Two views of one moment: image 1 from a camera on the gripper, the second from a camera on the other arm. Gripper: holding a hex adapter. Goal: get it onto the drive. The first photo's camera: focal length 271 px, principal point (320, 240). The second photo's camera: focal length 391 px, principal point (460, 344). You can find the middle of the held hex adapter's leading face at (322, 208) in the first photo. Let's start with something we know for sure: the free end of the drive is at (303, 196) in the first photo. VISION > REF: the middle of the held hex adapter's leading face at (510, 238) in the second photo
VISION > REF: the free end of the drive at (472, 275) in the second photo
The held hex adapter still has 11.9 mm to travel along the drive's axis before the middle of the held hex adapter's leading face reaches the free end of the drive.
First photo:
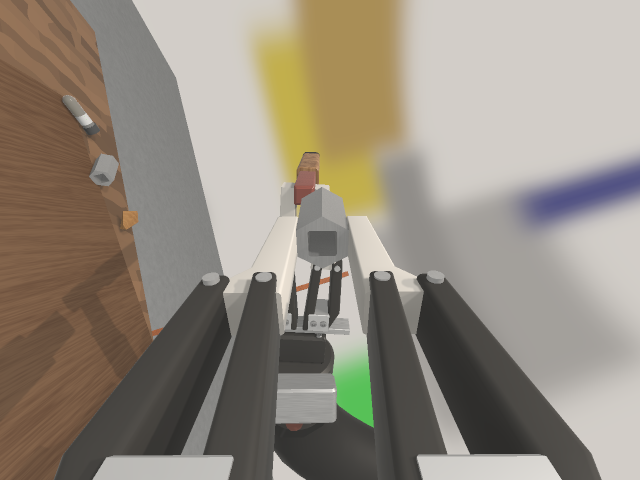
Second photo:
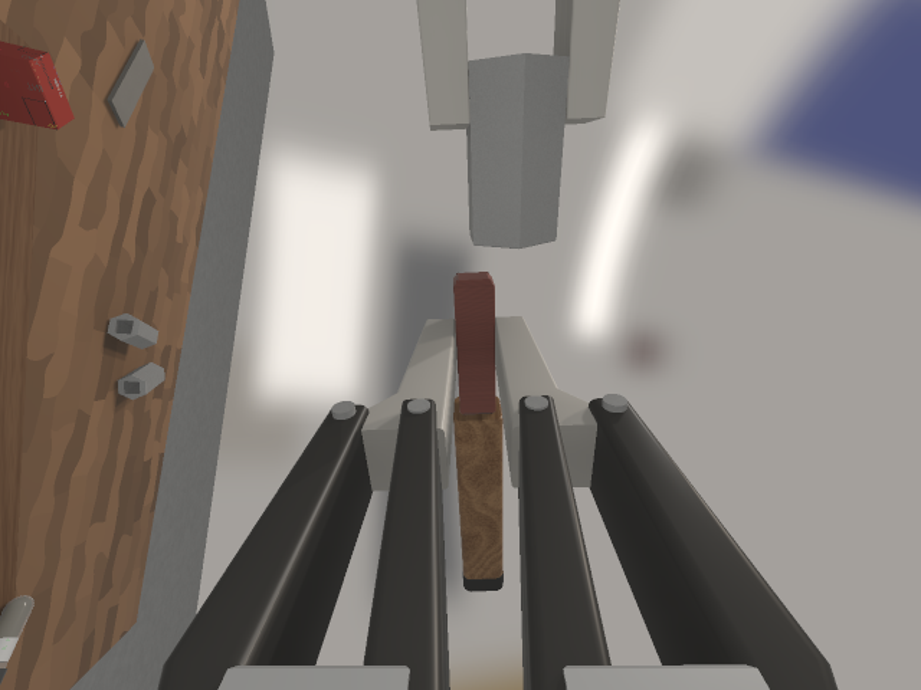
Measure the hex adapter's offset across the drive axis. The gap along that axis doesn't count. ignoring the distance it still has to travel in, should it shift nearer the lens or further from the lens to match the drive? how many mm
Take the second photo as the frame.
further from the lens, 3.1 mm
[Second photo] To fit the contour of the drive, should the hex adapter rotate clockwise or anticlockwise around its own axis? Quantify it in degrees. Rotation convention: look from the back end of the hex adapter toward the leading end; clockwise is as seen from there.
2° clockwise
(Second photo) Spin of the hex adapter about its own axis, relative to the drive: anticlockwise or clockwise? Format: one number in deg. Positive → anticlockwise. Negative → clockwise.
+2
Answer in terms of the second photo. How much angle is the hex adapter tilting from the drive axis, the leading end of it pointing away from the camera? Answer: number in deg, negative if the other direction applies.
+3
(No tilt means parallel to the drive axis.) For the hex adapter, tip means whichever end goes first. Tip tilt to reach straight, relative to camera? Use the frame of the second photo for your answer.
3° toward the camera.
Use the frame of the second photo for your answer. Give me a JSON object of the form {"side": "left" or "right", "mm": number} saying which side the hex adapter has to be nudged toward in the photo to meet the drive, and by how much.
{"side": "left", "mm": 11.7}
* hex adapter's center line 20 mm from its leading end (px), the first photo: (322, 223)
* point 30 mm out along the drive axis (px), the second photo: (469, 172)
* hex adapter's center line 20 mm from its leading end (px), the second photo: (512, 163)
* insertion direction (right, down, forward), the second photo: [0.04, 0.91, 0.41]
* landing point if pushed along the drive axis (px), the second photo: (510, 277)
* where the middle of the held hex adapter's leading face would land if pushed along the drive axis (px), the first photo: (322, 202)
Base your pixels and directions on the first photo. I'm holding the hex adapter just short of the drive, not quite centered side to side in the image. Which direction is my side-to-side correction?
Leftward.
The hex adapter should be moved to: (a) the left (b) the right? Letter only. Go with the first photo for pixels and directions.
a
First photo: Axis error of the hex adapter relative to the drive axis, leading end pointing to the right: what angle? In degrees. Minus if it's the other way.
0
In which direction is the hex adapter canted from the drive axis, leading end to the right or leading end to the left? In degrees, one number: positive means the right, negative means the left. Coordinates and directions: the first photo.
0
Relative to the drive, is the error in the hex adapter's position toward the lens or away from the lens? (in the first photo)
Away from the lens
